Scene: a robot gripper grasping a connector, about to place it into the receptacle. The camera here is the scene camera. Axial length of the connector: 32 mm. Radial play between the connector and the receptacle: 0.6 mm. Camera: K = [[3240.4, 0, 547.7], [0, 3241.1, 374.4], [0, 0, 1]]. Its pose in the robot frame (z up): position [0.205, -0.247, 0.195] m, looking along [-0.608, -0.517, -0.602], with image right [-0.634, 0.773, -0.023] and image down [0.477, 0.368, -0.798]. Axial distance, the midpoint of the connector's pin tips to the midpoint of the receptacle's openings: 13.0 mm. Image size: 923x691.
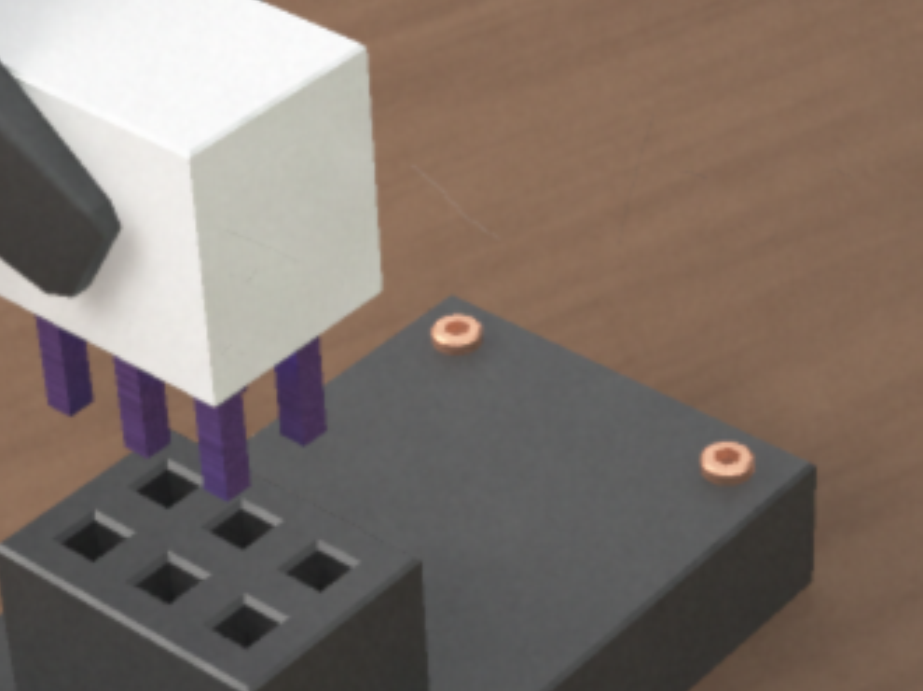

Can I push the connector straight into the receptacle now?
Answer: Yes. It's lined up and straight, so push it straight in.
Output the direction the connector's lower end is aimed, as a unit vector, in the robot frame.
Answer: [0.00, 0.00, -1.00]
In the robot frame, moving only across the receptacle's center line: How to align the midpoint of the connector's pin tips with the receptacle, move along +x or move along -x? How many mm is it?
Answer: 0.4 mm -x
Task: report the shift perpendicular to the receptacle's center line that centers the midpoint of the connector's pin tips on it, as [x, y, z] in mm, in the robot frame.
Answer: [-0.4, 0.0, 0.0]
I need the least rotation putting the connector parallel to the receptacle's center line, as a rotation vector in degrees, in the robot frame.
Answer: [0, 0, 0]
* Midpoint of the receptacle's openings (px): (205, 550)
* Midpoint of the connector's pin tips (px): (186, 418)
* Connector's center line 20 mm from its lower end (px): (161, 191)
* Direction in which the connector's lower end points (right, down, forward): [0.02, 0.80, 0.60]
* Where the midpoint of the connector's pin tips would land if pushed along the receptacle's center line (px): (202, 553)
